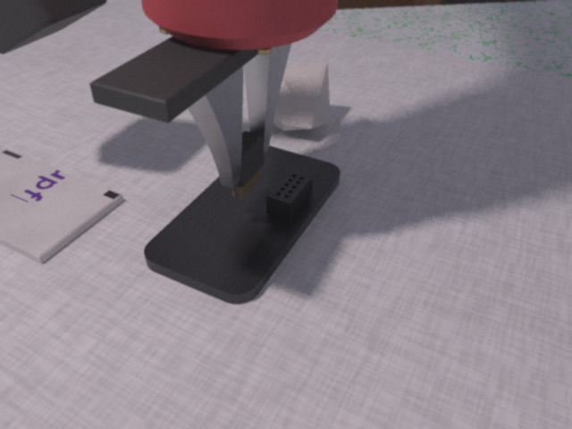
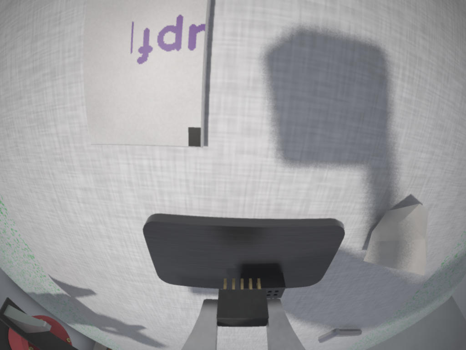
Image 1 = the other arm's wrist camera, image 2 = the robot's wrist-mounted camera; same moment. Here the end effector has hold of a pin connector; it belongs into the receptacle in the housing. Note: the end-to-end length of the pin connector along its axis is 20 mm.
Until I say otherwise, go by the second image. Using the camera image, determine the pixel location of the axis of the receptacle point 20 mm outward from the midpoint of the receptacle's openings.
(265, 330)
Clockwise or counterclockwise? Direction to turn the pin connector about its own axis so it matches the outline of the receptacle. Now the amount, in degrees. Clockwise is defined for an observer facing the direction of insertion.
clockwise, 2°
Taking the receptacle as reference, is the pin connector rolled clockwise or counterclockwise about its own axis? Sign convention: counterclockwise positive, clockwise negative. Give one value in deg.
2
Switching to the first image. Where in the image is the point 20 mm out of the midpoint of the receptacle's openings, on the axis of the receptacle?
(290, 143)
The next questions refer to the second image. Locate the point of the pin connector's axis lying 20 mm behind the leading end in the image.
(242, 322)
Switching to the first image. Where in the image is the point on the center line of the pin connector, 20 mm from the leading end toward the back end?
(241, 144)
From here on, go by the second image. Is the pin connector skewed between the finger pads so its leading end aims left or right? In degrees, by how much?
right, 1°
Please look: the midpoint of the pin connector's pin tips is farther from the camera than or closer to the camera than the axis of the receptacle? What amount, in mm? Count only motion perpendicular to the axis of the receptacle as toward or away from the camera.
closer, 15.5 mm
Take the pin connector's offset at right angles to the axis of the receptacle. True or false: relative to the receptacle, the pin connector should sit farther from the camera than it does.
True
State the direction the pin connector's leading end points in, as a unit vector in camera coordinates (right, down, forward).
[0.02, -0.42, 0.91]
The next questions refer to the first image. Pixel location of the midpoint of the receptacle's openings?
(290, 185)
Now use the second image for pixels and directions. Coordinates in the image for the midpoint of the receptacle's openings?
(262, 293)
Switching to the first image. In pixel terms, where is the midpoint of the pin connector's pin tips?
(246, 187)
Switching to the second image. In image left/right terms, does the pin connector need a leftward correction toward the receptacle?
No
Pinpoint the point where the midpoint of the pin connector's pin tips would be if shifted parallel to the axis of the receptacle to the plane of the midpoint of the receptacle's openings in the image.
(241, 278)
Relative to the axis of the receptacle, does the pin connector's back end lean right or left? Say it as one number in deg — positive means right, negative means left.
0
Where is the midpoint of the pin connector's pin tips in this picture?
(241, 281)
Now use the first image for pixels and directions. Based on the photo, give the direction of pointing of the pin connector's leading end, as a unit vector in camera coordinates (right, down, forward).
[0.04, 0.78, 0.63]
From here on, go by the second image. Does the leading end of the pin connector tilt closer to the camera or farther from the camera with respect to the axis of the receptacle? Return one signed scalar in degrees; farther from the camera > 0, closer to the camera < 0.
3
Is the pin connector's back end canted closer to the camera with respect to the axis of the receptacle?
yes
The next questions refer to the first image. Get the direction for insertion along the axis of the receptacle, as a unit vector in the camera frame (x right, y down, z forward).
[-0.01, 0.77, 0.64]
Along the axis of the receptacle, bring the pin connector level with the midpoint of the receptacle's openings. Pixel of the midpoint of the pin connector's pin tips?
(247, 190)
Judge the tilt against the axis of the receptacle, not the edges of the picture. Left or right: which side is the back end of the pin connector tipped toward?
Left
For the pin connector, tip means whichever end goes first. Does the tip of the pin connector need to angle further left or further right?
Further left
